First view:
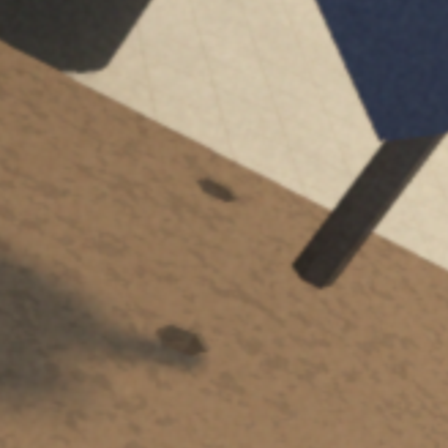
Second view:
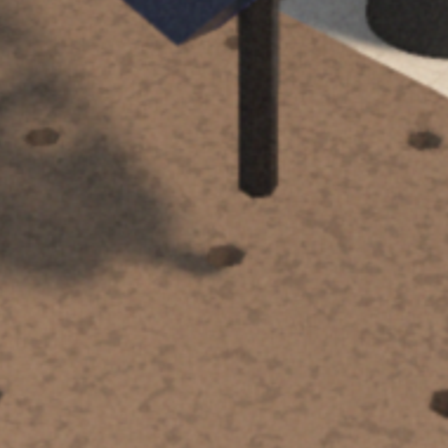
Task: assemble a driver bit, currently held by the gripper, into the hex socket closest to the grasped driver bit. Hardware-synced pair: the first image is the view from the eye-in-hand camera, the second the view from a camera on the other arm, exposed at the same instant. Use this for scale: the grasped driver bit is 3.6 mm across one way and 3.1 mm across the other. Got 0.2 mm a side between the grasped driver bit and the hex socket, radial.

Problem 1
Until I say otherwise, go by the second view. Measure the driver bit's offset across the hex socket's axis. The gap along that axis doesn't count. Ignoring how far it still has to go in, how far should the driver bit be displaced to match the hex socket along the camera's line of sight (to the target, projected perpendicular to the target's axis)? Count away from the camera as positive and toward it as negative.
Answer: +3.9 mm

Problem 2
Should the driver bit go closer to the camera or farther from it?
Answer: Farther

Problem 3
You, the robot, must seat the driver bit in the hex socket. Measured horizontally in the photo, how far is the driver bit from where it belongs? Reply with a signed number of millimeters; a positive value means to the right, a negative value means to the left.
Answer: +3.3 mm
